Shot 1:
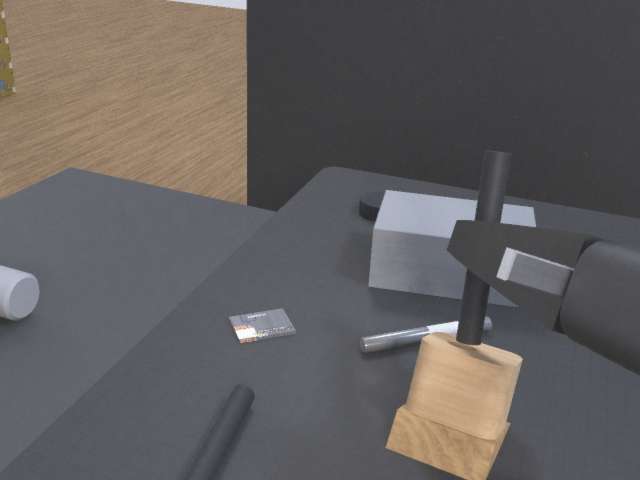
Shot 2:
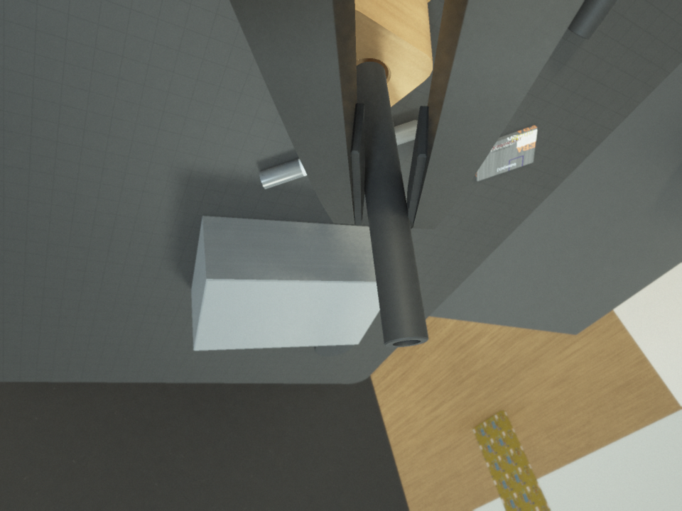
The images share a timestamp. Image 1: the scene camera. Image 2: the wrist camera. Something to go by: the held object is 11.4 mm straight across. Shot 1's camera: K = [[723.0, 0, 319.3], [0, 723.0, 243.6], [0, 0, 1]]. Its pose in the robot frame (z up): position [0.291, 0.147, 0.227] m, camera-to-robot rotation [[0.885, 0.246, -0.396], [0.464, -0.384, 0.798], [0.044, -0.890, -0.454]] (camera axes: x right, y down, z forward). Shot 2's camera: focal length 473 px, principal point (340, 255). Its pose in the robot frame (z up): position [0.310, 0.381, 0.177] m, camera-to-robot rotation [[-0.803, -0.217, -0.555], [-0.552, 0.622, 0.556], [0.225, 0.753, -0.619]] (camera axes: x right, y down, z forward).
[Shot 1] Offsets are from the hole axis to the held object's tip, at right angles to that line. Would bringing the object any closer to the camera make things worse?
Yes
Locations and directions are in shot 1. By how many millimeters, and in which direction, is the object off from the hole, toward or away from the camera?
3.2 mm toward the camera
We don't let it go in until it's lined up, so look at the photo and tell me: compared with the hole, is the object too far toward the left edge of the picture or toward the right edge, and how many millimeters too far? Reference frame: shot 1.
Toward the right edge, 1.8 mm
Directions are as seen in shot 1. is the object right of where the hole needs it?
yes
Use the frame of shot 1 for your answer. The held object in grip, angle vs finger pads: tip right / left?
Right
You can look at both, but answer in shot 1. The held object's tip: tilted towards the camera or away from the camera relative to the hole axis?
Away
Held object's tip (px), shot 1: (468, 341)
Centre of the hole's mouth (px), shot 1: (463, 345)
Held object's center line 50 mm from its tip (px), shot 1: (485, 233)
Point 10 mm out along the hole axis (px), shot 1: (468, 324)
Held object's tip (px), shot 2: (367, 74)
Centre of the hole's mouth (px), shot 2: (367, 75)
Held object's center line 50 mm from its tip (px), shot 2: (387, 214)
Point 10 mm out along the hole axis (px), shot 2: (367, 100)
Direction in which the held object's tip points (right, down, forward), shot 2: [-0.09, -0.93, 0.36]
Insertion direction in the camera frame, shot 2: [0.00, -0.93, 0.36]
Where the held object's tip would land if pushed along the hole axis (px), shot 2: (367, 67)
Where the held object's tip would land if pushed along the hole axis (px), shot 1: (466, 347)
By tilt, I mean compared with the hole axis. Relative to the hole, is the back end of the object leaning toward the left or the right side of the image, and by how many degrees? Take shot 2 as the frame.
Toward the right side, 5.4 degrees
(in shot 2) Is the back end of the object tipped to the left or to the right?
right
